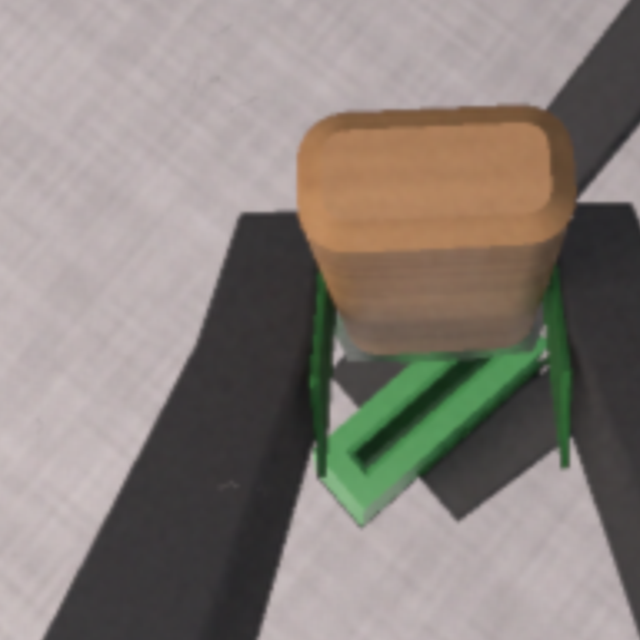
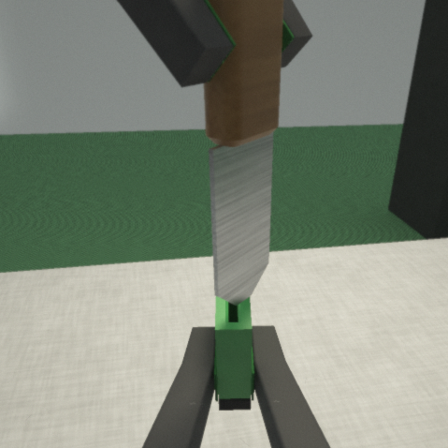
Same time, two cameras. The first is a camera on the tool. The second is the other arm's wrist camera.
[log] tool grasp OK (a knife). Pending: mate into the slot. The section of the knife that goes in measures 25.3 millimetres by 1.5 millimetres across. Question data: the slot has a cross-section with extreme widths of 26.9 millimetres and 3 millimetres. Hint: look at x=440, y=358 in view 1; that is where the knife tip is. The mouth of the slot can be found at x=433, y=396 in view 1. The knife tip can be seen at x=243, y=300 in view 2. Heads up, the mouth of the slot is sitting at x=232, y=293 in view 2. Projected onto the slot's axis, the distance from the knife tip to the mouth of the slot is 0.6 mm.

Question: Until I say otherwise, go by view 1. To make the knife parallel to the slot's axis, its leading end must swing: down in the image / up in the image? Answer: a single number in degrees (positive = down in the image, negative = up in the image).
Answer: 3
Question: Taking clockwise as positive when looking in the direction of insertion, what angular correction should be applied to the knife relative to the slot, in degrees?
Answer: -39°
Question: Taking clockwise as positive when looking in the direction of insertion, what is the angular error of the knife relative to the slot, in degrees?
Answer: 39°
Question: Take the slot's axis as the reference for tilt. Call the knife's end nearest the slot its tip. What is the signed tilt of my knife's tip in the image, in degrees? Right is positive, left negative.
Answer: 3°
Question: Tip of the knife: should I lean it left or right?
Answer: Left.
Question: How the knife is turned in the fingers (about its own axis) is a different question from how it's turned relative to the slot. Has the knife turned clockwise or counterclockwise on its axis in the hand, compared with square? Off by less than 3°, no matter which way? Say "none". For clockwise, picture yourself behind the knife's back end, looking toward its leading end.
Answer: none
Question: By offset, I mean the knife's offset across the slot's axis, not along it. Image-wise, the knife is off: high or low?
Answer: High
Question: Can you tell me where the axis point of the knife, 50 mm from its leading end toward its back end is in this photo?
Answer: x=439, y=304
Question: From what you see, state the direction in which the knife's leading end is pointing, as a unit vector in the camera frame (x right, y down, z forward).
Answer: [-0.03, 0.27, 0.96]
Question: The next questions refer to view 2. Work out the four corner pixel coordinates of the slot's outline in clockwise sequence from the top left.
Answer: x=228, y=269, x=236, y=269, x=238, y=320, x=228, y=320
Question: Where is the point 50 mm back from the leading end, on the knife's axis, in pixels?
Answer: x=243, y=136
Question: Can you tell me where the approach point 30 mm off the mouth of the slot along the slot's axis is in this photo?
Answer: x=231, y=208
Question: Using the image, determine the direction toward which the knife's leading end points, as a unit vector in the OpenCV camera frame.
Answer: [-0.01, 0.83, 0.56]
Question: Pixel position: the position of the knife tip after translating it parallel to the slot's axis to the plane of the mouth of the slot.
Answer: x=243, y=301
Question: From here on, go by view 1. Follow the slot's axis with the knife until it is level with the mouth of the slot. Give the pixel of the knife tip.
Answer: x=440, y=359
